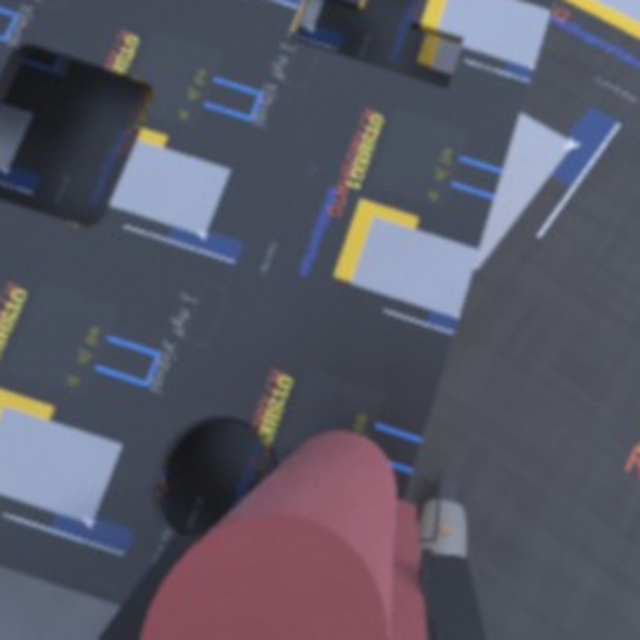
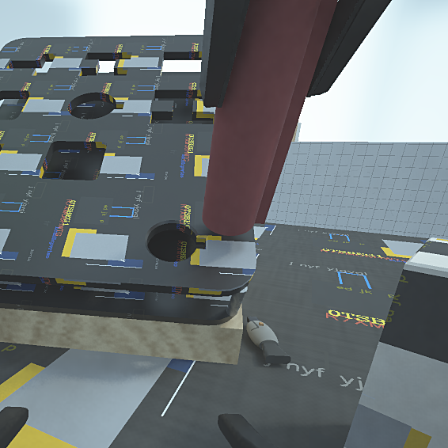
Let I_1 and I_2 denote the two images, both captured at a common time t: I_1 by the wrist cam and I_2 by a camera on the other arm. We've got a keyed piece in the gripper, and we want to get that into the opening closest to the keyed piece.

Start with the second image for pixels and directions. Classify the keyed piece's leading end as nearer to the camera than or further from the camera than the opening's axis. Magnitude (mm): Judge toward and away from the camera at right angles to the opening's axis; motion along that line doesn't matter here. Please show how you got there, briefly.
The second image: leading end at (228, 217), opening at (172, 240)
The first image: leading end at (336, 495), opening at (216, 483)
Let g be the gap along the axis, d the offset away from the second image's camera, and s the offset to the right in the second image
s ≈ 21.9 mm
In the second image it looks 10.4 mm out along the axis: 0.65 g + 0.75 d - 0.08 s = 10.4
In the first image it looks -13.4 mm out along the axis: 0.27 g - 0.89 d - 0.37 s = -13.4
Solving: g = 8.8 mm, d = 8.6 mm
Final answer: further, 8.6 mm

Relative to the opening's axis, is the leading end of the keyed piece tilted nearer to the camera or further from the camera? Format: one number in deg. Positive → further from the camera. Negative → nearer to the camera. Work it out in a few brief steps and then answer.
If it were straight, the keyed piece would be seen about 46° from end-on
It's seen about 49° from end-on
Its rear end leans 49 - 46 = 3° further from the camera, so its leading end points nearer to the camera
Final answer: -3

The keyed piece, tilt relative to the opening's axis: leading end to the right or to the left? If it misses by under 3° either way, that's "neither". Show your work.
Leading end at (228, 217)
50 mm back along its center line: (254, 90)
If it were straight, that would be at (258, 96)
The difference has a component of 3.9 px to the left
At about 3.48 px/mm, that's 3.9 / 3.48 = 1.1 mm
Its rear end leans asin(1.1 / 50) = 1° that way, so its leading end points to the right
Final answer: neither
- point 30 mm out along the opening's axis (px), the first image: (174, 525)
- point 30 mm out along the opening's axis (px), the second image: (175, 185)
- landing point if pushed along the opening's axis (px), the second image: (224, 231)
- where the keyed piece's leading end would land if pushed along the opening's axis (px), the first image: (340, 484)
